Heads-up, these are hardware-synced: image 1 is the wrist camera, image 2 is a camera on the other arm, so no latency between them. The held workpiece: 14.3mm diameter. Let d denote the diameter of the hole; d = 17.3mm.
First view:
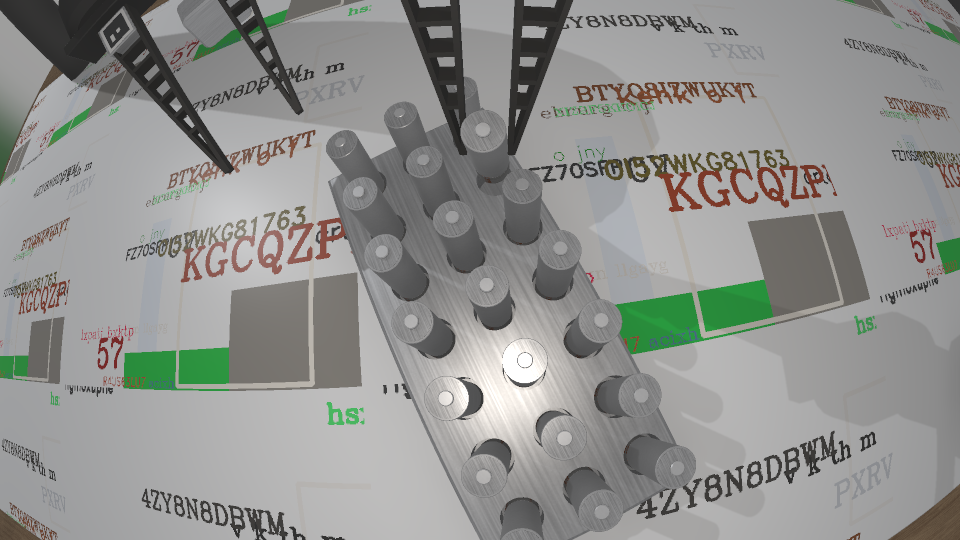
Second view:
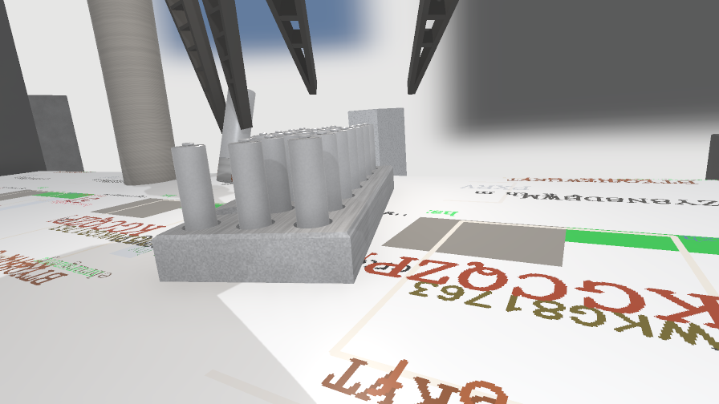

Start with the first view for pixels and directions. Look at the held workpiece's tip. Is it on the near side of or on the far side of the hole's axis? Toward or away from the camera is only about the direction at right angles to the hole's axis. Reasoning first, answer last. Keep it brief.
The first view: tip at (492, 167), hole at (495, 179)
The second view: tip at (230, 182), hole at (230, 210)
Let g be the gap along the axis, d the offset away from the first view's camera, and s the offset to the right in the first view
s ≈ -0.3 mm
In the first view it looks 5.2 mm out along the axis: 0.51 g + 0.86 d = 5.2
In the second view it looks 14.6 mm out along the axis: 0.98 g - 0.13 d + 0.16 s = 14.6
Solving: g = 14.6 mm, d = -2.6 mm
=> Near side
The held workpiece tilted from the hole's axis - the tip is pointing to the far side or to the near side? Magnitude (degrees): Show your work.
Tip at (492, 167)
50 mm back along its center line: (483, 130)
If it were straight, that would be at (481, 87)
The difference has a component of 37.3 px to the near side
At about 2.37 px/mm, that's 37.3 / 2.37 = 15.7 mm
Its upper end leans asin(15.7 / 50) = 18° that way, so its tip points to the far side
=> Far side, 18°
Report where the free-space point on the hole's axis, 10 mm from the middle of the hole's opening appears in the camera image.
(493, 168)
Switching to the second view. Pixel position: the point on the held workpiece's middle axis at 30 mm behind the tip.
(237, 127)
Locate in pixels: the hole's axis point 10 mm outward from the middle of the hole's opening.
(227, 192)
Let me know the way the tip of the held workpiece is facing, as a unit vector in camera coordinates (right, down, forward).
[-0.11, 0.99, -0.04]
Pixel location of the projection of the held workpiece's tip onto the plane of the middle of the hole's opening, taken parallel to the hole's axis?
(234, 209)
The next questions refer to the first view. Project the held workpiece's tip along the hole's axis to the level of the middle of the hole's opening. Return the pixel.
(495, 184)
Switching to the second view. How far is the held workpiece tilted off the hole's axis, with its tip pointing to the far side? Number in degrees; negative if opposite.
-11
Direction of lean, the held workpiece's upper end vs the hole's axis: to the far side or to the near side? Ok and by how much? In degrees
Far side, 11°
